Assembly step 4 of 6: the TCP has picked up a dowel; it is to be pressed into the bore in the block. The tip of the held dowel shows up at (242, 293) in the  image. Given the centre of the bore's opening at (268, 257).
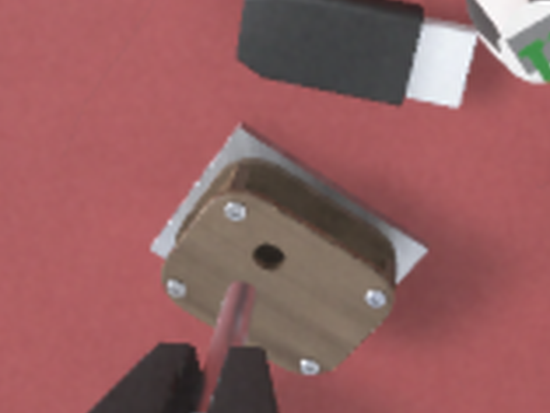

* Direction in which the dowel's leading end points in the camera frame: [0.00, -0.41, 0.91]
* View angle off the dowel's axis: 40°
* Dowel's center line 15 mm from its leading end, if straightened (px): (227, 345)
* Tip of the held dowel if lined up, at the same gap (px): (251, 319)
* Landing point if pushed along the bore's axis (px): (261, 233)
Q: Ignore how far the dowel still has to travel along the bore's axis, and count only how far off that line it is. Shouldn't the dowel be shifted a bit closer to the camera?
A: No
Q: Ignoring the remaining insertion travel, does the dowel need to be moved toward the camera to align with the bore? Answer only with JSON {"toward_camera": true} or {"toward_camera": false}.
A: {"toward_camera": false}
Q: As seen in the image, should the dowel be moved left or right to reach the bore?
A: Right
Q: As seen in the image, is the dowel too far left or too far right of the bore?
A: Too far left
